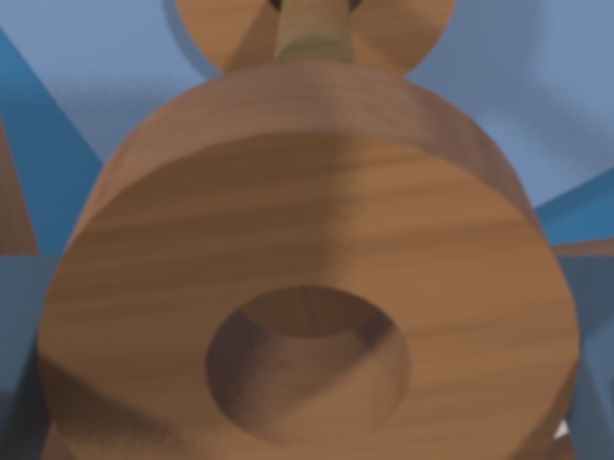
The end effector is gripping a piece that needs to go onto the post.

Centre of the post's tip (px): [314, 74]
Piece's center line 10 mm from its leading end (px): [308, 326]
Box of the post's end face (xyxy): [272, 35, 356, 113]
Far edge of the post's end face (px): [314, 113]
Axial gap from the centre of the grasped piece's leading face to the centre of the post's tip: 12.7 mm
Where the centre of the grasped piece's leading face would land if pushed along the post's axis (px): [309, 212]
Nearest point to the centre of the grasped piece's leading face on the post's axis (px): [314, 116]

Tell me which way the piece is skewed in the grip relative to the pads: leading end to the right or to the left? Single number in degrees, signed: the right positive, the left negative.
0

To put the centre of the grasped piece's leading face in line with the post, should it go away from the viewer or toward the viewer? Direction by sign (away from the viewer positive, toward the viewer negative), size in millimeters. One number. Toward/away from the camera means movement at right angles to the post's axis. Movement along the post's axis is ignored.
-20.6

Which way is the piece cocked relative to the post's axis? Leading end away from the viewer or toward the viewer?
Toward

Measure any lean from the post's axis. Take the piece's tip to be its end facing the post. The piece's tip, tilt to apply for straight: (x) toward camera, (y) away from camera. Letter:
y

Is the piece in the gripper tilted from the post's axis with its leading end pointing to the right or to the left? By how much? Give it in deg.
1° left
